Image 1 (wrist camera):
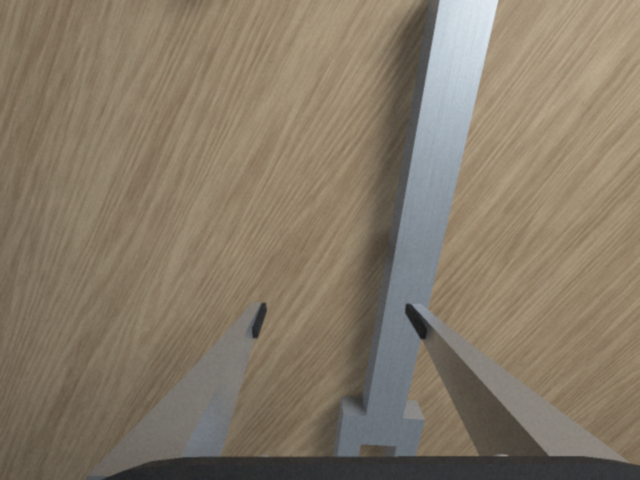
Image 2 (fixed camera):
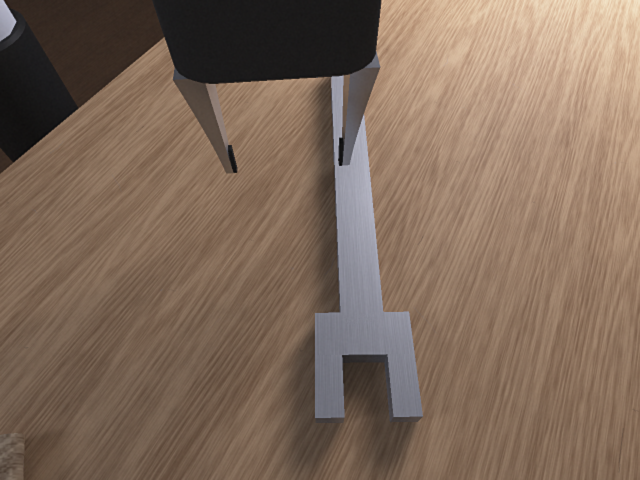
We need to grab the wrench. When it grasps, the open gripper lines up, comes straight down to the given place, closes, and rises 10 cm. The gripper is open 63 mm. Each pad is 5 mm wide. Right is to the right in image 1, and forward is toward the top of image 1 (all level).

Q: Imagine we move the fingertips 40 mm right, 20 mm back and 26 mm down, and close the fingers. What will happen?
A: It's held firmly, and lifts cleanly.
